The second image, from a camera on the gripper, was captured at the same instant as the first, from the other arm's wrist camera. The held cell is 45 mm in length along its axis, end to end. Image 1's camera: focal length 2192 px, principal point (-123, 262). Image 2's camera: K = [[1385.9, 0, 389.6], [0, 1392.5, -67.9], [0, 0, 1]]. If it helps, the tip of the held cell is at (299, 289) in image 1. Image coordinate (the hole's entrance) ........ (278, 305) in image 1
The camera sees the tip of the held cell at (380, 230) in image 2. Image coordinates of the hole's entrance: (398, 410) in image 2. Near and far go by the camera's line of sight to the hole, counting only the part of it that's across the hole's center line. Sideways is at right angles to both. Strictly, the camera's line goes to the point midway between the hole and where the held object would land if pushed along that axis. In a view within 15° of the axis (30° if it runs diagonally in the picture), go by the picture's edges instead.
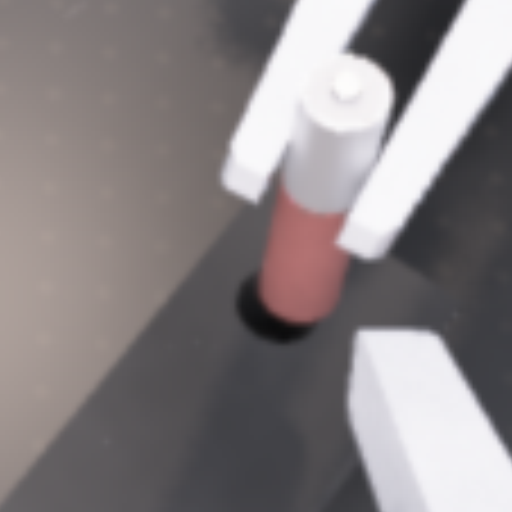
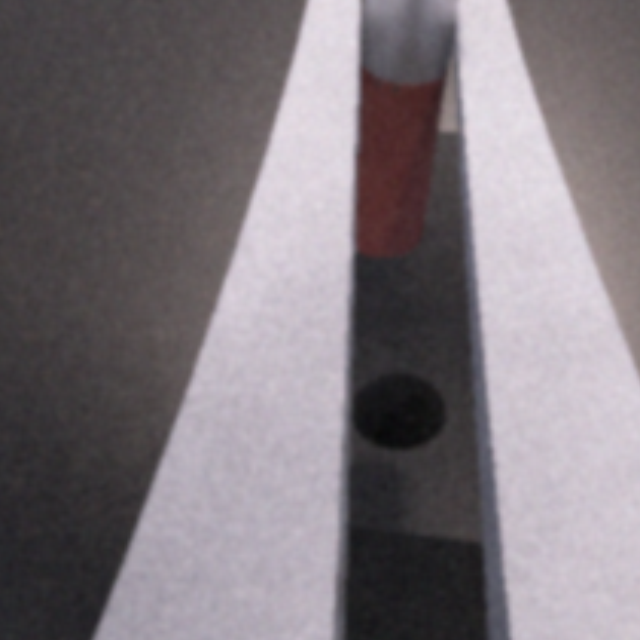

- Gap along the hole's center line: 22 mm
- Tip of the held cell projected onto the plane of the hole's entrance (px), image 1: (265, 361)
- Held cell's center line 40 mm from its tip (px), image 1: (340, 111)
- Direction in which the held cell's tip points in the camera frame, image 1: [0.04, 0.53, 0.85]
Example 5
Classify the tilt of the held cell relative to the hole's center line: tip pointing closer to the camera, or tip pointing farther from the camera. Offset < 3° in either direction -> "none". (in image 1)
none
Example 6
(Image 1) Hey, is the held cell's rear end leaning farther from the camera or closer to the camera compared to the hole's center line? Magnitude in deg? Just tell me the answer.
Farther, 1°
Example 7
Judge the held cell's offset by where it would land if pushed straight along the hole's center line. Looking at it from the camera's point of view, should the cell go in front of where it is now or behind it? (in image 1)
behind
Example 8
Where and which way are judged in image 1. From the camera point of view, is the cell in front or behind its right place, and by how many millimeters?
In front, 9 mm
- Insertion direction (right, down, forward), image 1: [-0.05, 0.48, 0.88]
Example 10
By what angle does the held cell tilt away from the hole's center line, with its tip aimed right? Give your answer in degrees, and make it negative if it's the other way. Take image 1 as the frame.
6
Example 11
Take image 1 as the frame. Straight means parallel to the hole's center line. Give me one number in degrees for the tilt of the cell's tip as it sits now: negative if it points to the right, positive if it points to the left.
-6°
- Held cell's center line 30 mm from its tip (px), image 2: (407, 29)
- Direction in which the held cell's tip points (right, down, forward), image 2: [-0.11, 0.86, 0.50]
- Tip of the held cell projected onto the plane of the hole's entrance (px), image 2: (380, 356)
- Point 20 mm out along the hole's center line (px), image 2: (399, 292)
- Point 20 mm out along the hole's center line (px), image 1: (308, 237)
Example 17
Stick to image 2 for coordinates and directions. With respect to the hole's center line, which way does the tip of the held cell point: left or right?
Left
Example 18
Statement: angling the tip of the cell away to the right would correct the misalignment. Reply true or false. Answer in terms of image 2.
true
